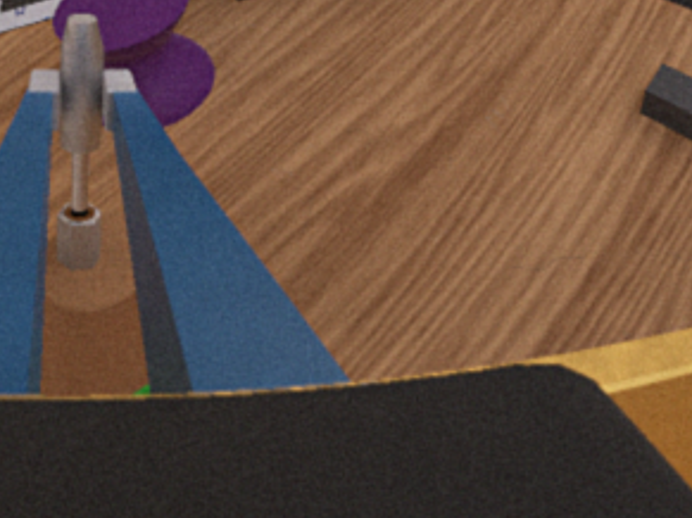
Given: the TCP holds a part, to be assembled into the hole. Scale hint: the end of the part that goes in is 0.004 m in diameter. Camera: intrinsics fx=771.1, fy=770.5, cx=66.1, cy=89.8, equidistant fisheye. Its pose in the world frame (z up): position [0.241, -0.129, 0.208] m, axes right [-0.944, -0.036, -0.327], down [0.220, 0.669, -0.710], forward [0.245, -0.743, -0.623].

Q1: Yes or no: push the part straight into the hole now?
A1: Yes. It's lined up and straight, so guide it straight in.
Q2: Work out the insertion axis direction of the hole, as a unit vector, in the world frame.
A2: [0.31, 0.29, -0.91]
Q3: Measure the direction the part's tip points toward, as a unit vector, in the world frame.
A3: [0.31, 0.29, -0.91]
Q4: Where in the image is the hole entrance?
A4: (79, 212)
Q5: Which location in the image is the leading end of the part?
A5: (79, 208)
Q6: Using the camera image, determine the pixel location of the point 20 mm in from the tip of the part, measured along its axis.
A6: (80, 135)
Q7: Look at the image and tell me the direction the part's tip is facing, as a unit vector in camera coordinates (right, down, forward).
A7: [0.00, 0.90, 0.43]
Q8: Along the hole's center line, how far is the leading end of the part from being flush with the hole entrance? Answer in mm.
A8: 1 mm
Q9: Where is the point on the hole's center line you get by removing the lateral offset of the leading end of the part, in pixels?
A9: (79, 207)
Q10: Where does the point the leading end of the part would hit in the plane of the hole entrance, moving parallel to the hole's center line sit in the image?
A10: (79, 213)
